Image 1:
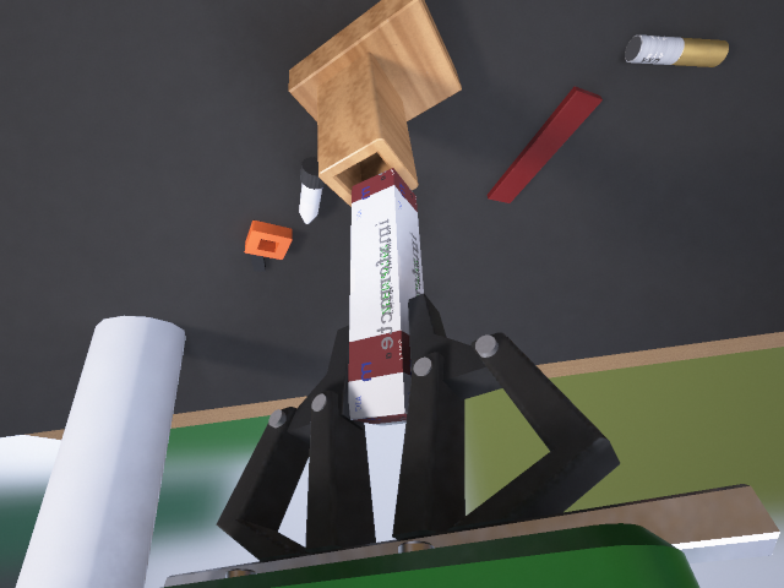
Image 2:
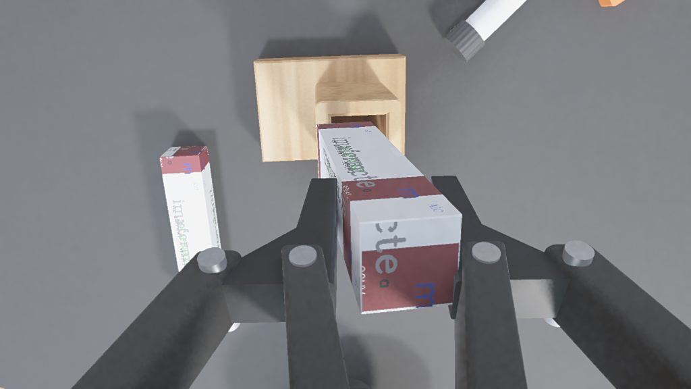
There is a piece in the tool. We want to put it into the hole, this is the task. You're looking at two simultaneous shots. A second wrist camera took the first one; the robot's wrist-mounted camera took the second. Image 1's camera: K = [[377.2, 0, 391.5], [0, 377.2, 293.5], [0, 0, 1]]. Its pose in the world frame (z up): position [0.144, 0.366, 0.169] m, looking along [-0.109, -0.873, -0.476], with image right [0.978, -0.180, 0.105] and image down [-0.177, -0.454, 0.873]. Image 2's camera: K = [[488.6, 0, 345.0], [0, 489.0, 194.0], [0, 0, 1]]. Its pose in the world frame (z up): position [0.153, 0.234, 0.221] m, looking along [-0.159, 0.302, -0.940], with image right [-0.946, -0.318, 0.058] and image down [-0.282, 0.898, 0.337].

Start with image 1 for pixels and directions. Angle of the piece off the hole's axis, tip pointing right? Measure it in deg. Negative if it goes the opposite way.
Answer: 4
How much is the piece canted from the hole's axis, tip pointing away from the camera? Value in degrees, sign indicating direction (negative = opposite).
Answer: -2
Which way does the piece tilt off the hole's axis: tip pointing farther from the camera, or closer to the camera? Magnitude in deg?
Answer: Closer, 2 deg
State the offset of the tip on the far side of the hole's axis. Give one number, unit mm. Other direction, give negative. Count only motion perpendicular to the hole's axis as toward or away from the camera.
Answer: -2
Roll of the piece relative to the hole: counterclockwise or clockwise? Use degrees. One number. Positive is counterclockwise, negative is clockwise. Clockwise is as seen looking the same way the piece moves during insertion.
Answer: 0
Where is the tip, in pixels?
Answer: (384,190)
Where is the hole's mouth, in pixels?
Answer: (370,181)
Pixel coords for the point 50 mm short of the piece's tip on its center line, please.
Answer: (388,322)
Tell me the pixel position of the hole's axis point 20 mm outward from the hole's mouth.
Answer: (374,224)
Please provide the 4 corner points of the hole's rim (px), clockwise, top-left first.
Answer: (335,177), (377,154), (402,185), (363,204)
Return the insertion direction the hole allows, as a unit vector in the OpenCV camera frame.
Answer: [-0.10, -0.87, 0.48]
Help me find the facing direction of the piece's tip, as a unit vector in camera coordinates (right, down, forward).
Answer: [-0.03, -0.90, 0.44]
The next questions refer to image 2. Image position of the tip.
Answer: (344,148)
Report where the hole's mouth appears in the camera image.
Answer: (359,143)
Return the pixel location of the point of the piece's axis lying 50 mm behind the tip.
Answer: (376,206)
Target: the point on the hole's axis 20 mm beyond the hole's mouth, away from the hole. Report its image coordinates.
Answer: (365,159)
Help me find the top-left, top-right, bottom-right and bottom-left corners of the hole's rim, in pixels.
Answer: (331,117), (386,114), (386,167), (333,170)
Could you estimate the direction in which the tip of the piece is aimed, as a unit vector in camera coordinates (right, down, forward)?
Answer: [-0.14, -0.33, 0.93]
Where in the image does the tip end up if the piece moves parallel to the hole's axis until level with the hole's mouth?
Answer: (342,143)
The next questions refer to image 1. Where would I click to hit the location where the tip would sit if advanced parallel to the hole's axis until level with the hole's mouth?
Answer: (382,175)
